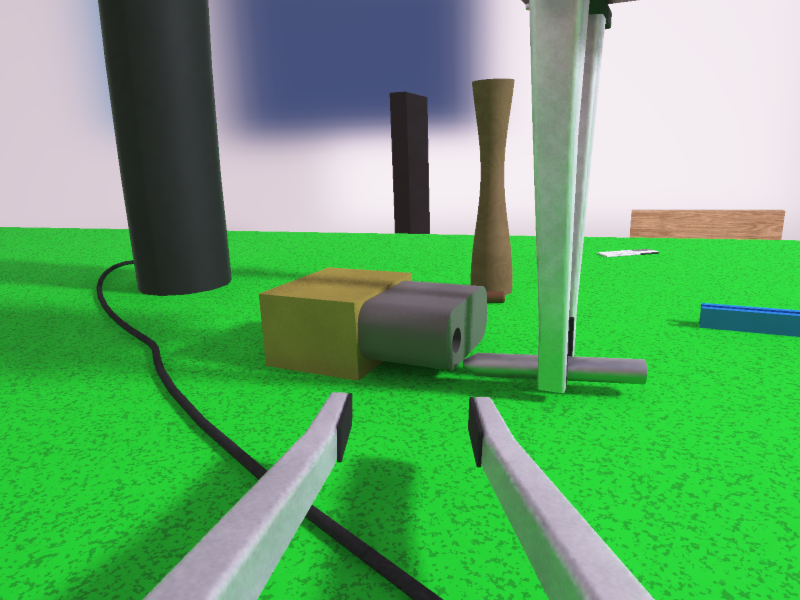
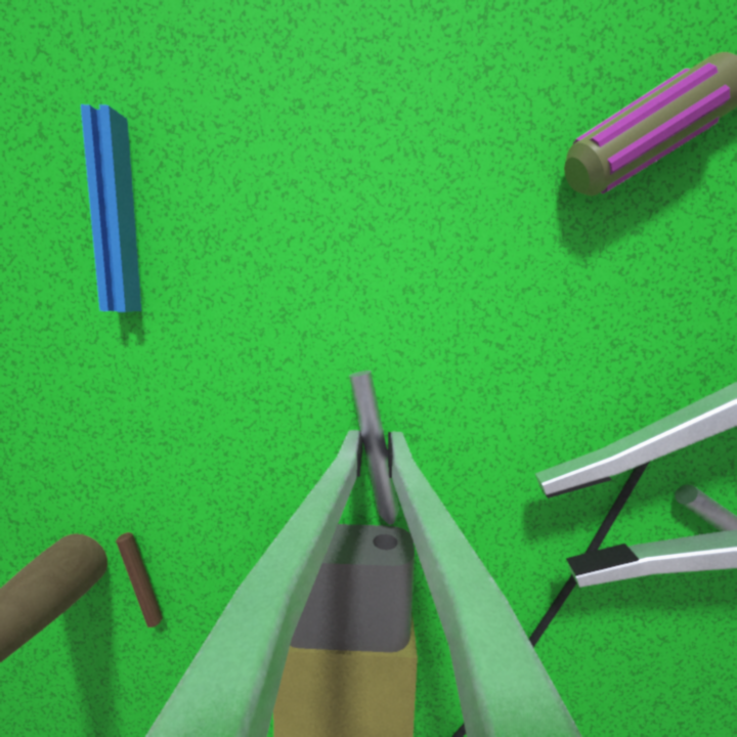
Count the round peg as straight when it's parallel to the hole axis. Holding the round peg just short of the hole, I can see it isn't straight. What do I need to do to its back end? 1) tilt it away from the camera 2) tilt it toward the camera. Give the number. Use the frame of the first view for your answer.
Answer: 2
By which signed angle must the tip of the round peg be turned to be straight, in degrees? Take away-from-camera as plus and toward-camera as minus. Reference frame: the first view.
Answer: +12°
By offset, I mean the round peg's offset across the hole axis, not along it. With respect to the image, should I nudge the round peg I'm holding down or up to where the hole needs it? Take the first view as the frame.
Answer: up
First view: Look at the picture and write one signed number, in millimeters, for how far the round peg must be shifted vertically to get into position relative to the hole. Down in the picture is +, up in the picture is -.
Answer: -8.4 mm
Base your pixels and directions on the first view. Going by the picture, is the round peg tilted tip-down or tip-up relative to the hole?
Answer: tip-down
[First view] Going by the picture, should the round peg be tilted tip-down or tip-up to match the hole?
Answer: tip-up
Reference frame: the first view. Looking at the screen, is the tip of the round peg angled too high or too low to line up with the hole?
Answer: Too low
